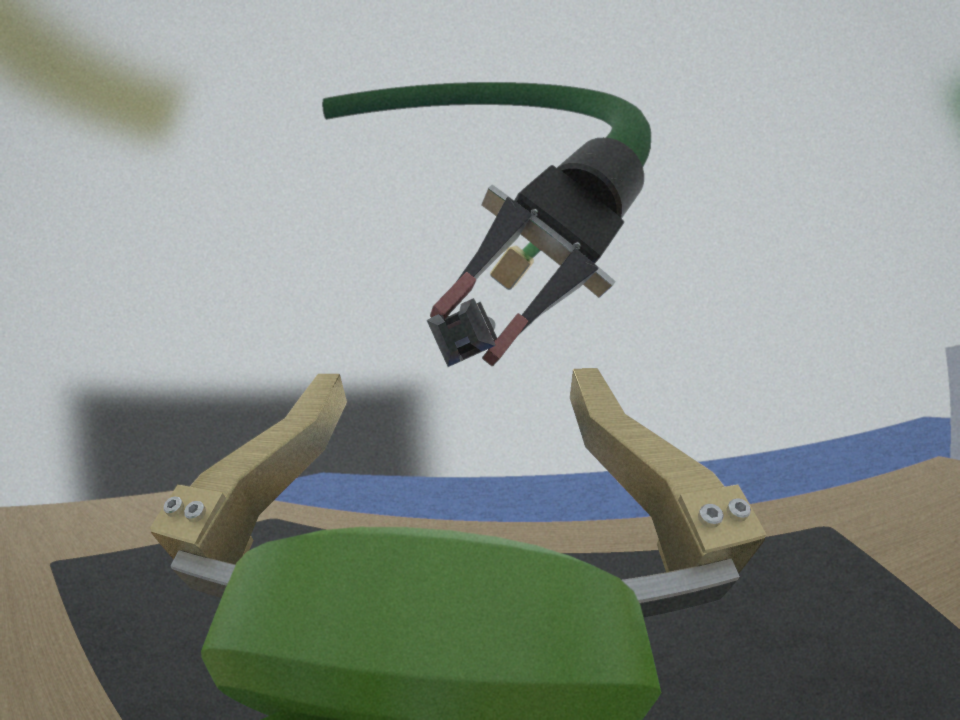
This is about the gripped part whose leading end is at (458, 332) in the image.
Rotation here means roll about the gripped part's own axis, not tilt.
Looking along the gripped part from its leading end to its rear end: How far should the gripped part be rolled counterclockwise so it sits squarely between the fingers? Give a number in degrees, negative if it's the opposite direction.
27
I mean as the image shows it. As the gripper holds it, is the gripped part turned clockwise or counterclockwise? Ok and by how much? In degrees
27 degrees clockwise
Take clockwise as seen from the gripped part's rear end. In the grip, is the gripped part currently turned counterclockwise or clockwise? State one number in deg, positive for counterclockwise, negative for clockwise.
27
